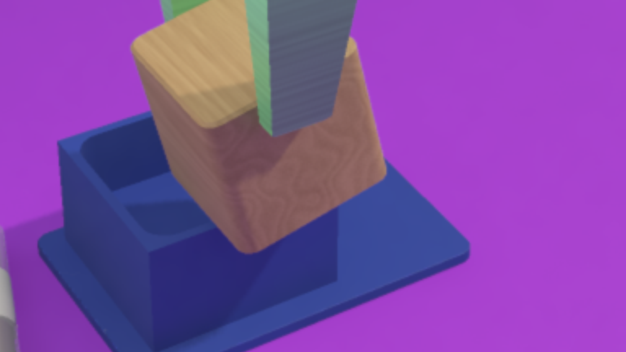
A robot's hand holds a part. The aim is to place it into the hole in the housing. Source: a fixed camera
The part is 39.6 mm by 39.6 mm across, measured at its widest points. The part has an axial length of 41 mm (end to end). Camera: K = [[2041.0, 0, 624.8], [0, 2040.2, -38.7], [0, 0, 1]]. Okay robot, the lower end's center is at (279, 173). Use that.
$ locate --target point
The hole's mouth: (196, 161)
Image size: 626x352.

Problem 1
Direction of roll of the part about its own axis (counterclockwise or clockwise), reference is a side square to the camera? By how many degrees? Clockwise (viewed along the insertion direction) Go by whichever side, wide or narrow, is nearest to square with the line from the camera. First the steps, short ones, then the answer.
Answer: Across its lower end, its midline runs from (209, 212) to (347, 135)
Square to the camera, that would run from (200, 196) to (356, 150)
So it's rolled about 19° counterclockwise
Final answer: counterclockwise, 19°
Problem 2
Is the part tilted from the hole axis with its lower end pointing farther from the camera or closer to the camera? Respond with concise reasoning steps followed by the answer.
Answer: If it were straight, the part would be seen about 53° from end-on
It's seen about 47° from end-on
Its tail end leans 53 - 47 = 6° closer to the camera, so its lower end points farther from the camera
Final answer: farther
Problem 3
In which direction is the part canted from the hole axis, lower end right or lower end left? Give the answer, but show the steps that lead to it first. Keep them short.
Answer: Lower end at (279, 173)
30 mm back along its center line: (252, 79)
If it were straight, that would be at (278, 68)
The difference has a component of 26.3 px left
At about 4.45 px/mm, that's 26.3 / 4.45 = 5.9 mm
Its tail end leans asin(5.9 / 30) = 11° that way, so its lower end points right
Final answer: right
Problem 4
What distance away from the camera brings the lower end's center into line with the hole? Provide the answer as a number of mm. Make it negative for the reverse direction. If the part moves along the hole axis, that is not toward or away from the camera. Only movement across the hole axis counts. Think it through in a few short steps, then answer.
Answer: Lower end at (279, 173), hole at (196, 161)
Gap along the axis ≈ 7.3 mm
Pushed straight in, it lands at (279, 197)
Its miss has a component of 39.8 px closer to the camera
Scale that way ≈ 2.55 px/mm
Offset = 39.8 / 2.55 = 15.6 mm
Final answer: +15.6
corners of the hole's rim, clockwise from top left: (71, 142), (235, 88), (323, 180), (153, 242)
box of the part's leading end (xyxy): [171, 95, 388, 257]
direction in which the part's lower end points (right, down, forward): [0.10, 0.77, 0.63]
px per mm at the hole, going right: 4.2
